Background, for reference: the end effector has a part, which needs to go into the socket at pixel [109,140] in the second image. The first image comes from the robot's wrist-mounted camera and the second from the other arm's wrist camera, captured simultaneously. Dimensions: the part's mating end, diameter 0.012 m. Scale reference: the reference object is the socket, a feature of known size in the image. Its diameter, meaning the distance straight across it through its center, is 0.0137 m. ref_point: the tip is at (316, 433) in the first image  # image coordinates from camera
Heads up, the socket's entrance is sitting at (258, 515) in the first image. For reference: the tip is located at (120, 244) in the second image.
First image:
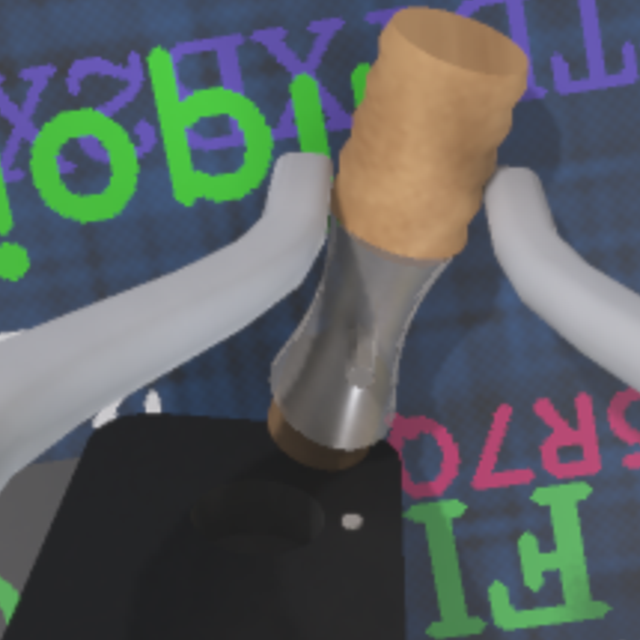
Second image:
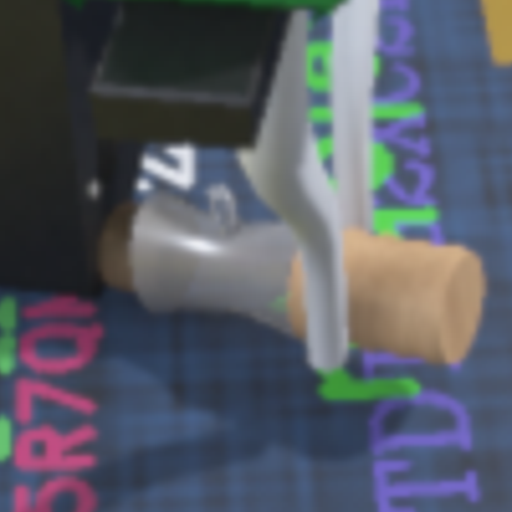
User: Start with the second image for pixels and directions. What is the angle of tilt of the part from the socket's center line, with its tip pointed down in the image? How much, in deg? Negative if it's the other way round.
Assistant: -2.8
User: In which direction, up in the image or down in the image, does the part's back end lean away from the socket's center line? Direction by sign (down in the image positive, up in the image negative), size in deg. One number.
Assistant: 2.8
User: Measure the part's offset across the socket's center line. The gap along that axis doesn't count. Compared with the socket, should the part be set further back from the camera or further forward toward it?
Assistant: Further forward
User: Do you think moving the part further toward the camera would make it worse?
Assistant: No
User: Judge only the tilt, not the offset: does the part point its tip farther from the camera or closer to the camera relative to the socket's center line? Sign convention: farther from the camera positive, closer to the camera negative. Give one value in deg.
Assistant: 17.2
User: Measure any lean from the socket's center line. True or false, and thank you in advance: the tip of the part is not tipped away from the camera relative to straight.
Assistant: False
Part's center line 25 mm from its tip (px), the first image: (383, 250)
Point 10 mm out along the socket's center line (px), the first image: (263, 425)
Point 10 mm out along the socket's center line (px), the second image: (181, 148)
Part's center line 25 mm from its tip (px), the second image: (283, 275)
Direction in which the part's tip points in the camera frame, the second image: [-0.89, -0.14, 0.43]
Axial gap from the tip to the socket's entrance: 1.9 mm
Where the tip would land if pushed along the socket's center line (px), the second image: (107, 243)
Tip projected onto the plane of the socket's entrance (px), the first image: (316, 448)
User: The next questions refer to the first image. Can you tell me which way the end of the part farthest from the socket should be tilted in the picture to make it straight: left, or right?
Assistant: Left
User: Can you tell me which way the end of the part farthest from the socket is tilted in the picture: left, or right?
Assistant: Right
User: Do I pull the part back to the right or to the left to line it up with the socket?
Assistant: left
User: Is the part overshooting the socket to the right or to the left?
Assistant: right
